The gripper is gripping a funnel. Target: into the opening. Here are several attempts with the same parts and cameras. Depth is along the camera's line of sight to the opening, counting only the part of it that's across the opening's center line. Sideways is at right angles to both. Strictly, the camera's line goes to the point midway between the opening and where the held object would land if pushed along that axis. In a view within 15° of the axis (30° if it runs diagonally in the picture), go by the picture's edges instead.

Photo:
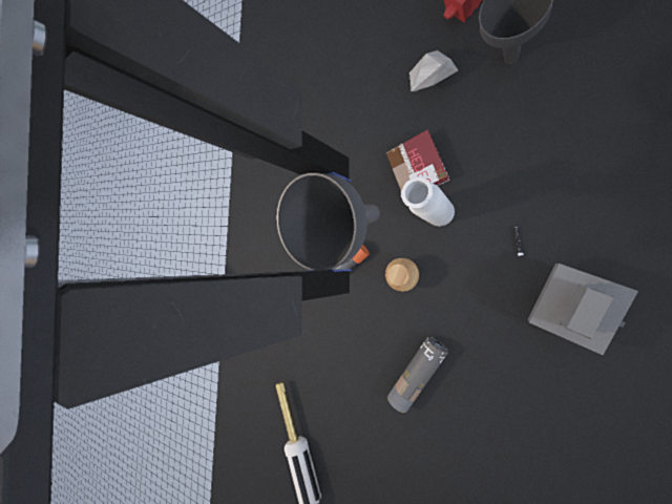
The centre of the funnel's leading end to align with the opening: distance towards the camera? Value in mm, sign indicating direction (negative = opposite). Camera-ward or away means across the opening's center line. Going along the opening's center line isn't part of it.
8
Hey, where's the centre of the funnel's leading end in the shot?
(371, 213)

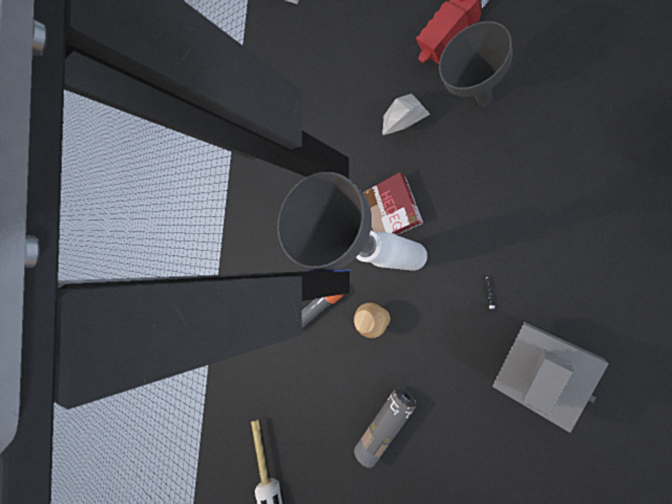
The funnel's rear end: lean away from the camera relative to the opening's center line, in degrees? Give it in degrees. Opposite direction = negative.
-5
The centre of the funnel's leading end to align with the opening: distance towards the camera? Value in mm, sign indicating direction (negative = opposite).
-4
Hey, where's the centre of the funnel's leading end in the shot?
(365, 244)

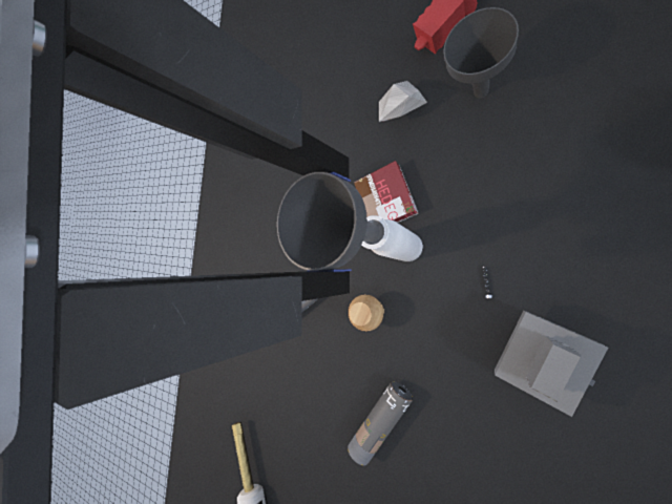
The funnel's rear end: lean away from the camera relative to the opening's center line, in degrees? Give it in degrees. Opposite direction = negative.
4
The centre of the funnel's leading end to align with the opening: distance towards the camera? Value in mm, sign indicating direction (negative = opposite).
0
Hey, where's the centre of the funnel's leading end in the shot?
(371, 232)

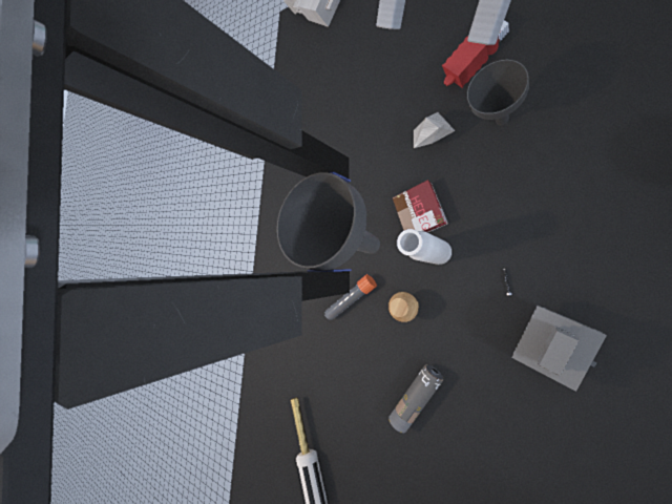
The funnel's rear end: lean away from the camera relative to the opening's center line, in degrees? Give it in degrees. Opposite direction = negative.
2
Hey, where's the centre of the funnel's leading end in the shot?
(371, 244)

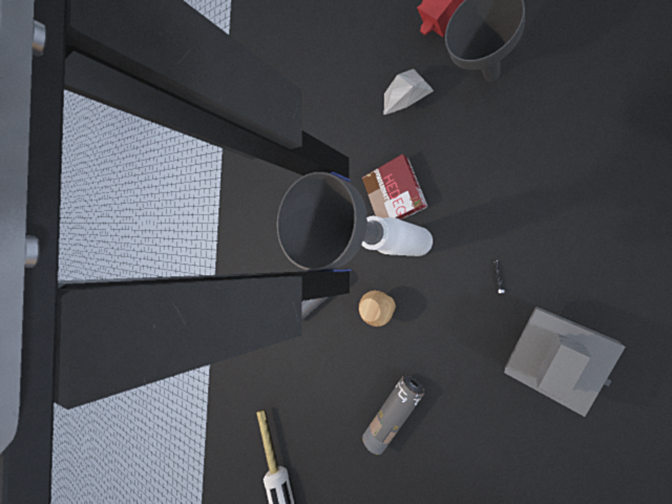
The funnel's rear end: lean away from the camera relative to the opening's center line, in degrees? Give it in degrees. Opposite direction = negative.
0
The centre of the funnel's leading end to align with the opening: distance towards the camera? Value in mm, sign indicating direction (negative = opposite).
0
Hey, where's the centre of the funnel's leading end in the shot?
(371, 232)

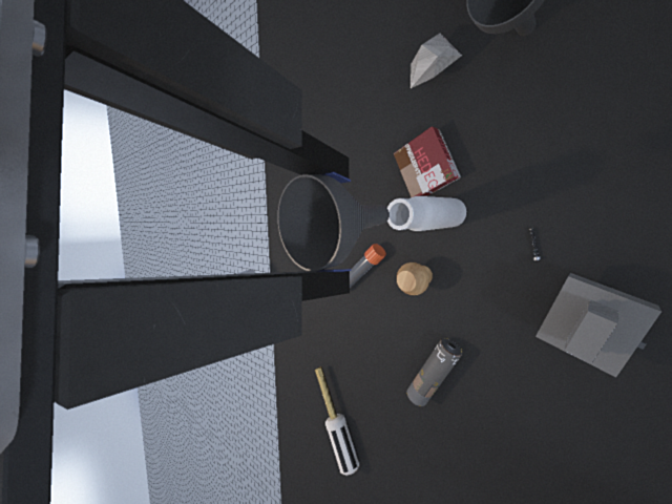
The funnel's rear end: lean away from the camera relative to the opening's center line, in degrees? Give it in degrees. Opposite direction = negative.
2
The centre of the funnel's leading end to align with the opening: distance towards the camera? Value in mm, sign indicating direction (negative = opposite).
-4
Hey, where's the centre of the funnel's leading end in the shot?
(381, 214)

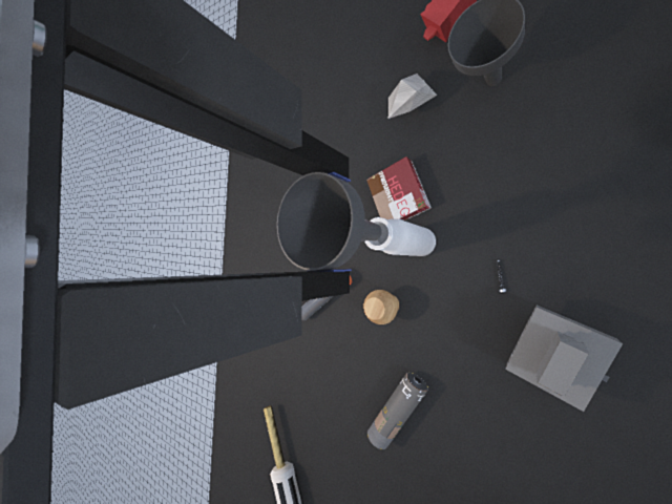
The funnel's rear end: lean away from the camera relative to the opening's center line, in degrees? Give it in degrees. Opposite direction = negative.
2
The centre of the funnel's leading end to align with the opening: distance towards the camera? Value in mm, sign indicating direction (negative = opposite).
-2
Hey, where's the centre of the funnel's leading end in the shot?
(373, 232)
